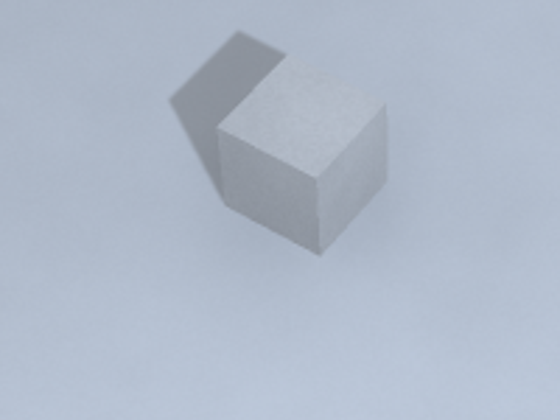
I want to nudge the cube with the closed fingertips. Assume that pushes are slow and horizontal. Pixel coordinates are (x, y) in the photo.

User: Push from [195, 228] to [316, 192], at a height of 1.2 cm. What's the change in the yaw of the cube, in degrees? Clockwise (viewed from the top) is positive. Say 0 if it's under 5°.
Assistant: -22
